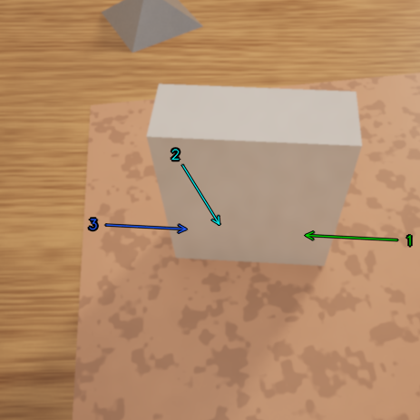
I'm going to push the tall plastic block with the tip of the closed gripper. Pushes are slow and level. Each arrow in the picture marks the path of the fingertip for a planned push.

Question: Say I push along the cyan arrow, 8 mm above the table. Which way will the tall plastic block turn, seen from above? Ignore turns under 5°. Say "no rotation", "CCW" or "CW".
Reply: CCW
